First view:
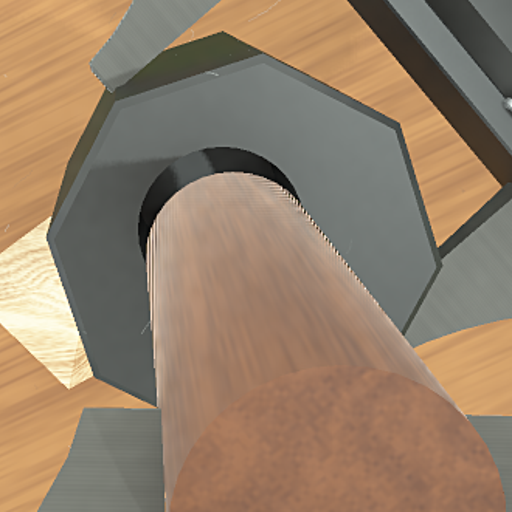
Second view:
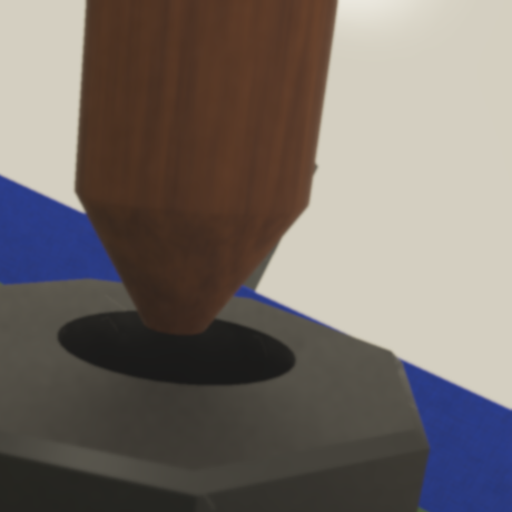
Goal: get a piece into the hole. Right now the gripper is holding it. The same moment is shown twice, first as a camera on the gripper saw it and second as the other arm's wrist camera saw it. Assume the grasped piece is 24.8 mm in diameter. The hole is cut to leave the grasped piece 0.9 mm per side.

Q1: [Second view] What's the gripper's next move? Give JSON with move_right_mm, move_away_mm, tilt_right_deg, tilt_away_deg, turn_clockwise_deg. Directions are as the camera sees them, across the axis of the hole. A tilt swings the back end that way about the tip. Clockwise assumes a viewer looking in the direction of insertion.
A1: {"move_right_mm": 0.0, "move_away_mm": 0.0, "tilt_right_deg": 0, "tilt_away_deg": 0, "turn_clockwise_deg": 0}
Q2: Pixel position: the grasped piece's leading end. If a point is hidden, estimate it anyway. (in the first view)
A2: (222, 232)
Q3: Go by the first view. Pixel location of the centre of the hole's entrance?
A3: (221, 229)
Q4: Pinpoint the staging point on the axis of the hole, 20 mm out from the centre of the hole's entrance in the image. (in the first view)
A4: (234, 262)
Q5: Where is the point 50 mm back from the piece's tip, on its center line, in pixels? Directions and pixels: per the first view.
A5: (264, 340)
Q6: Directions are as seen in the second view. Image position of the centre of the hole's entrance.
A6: (172, 342)
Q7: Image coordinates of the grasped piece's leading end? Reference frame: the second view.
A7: (174, 325)
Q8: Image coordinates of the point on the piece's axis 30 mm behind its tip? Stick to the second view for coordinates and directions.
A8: (202, 50)
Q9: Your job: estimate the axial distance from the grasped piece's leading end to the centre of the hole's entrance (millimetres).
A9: 2 mm
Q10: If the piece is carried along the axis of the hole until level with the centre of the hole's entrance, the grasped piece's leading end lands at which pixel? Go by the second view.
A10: (172, 342)
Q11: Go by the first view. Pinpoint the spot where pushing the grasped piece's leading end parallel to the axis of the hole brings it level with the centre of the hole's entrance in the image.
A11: (221, 229)
